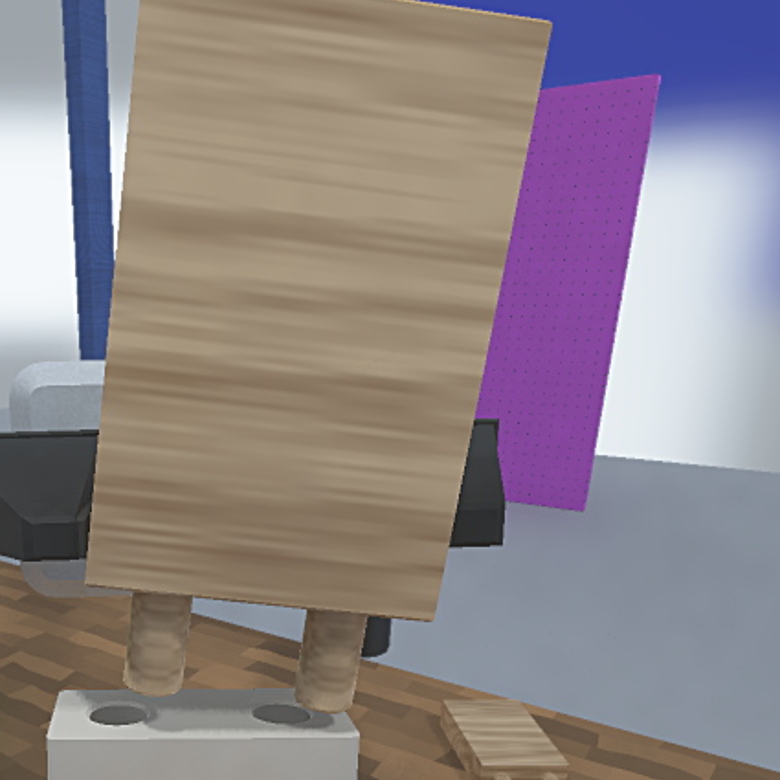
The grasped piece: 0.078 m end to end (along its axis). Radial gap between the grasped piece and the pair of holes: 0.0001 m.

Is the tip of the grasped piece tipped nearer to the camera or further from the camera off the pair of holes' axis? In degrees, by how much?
0°
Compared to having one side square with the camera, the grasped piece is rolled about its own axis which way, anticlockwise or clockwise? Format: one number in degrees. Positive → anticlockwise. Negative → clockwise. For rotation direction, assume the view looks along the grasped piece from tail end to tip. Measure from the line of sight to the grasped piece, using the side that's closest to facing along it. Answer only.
9
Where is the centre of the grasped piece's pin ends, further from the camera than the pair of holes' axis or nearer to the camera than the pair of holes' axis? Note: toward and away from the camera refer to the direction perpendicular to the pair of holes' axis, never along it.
Nearer
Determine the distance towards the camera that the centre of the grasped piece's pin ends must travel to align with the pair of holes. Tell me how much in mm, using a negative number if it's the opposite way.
-4.3
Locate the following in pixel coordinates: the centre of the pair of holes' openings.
[199, 711]
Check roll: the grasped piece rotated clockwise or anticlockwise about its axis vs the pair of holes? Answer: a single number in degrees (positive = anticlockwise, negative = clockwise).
0
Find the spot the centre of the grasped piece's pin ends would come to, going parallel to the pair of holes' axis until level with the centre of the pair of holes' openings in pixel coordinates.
[236, 725]
